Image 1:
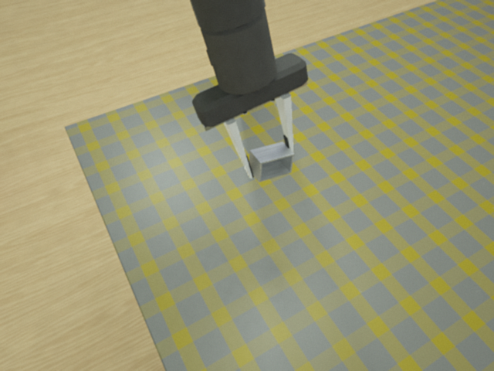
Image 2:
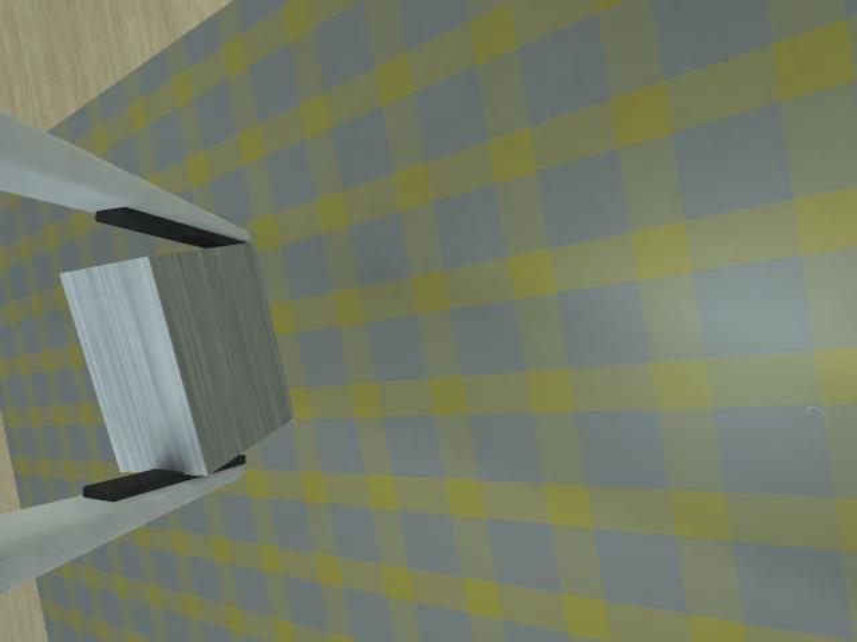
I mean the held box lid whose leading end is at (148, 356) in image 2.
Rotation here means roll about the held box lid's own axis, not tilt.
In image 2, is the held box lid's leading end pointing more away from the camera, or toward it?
Away
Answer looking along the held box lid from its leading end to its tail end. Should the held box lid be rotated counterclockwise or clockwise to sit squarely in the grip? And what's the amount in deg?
Counterclockwise, 17 deg
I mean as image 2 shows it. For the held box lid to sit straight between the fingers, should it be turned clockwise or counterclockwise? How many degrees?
Clockwise, 17 deg
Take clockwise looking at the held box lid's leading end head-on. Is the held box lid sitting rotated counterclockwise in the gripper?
No
